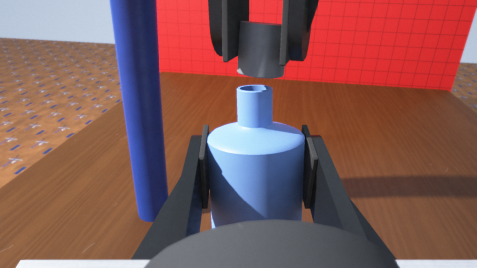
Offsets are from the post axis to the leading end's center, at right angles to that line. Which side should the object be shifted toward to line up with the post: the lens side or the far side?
the far side

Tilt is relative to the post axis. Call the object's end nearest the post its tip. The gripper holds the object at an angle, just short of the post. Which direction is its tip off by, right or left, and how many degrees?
Left, 6.2 degrees

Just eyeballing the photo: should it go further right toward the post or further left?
It should go further left.

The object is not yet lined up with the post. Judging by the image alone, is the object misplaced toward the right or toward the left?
Toward the right

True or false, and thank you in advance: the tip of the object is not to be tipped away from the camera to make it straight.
True

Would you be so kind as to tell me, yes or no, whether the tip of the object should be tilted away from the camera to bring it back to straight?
No
